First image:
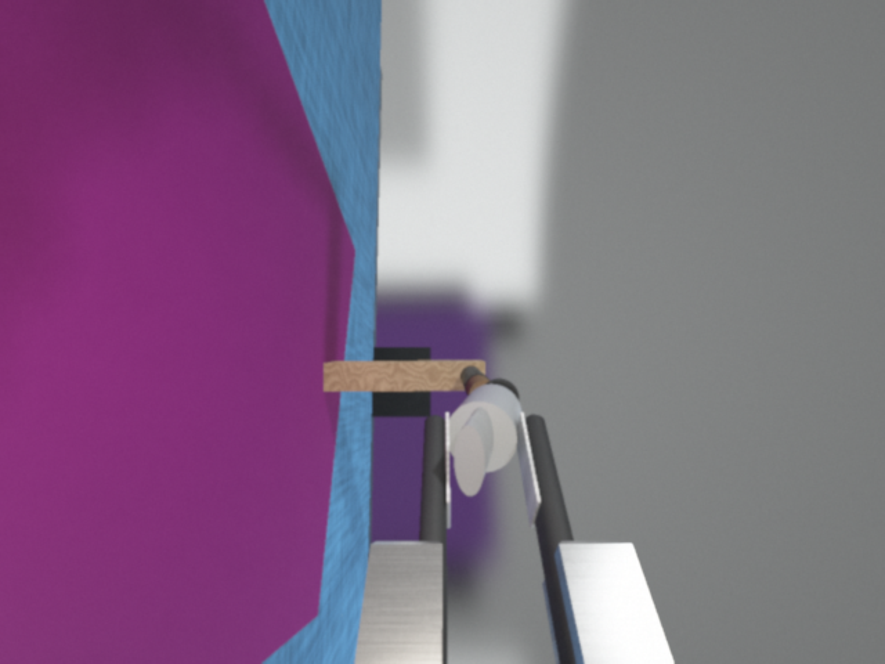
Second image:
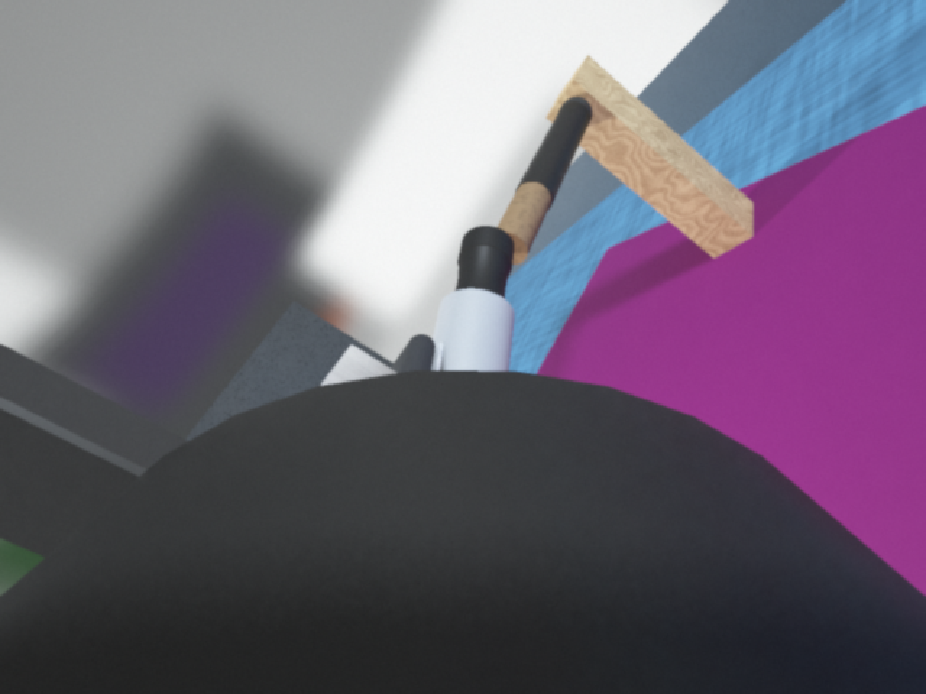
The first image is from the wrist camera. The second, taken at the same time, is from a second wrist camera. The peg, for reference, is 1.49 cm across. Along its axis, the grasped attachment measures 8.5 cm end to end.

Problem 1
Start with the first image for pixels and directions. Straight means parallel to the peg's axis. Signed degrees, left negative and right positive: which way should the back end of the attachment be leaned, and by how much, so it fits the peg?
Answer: +13°

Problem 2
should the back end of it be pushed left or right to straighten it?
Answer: right

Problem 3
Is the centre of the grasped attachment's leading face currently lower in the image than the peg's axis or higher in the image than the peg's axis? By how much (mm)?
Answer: 0.3 mm lower

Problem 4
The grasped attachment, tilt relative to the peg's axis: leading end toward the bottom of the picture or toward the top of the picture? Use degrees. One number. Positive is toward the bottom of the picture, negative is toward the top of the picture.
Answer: -4

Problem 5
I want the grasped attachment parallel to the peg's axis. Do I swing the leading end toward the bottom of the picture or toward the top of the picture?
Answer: down

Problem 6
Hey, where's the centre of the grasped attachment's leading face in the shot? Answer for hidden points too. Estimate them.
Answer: (499, 397)

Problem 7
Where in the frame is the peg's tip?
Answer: (484, 395)

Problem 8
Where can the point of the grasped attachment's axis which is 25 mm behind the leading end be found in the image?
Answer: (493, 409)

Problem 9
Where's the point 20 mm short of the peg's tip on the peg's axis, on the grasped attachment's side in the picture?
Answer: (488, 401)

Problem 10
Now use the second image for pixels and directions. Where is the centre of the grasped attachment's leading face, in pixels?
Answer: (487, 245)

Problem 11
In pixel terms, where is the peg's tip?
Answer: (507, 249)

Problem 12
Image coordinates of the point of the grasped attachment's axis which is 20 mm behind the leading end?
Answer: (480, 288)

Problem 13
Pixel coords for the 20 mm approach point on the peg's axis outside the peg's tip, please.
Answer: (489, 286)

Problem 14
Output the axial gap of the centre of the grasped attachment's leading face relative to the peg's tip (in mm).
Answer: 5.2

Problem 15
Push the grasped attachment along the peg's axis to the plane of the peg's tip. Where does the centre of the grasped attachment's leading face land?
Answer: (492, 236)

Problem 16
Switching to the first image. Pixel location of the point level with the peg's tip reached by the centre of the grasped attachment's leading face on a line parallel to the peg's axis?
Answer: (498, 396)
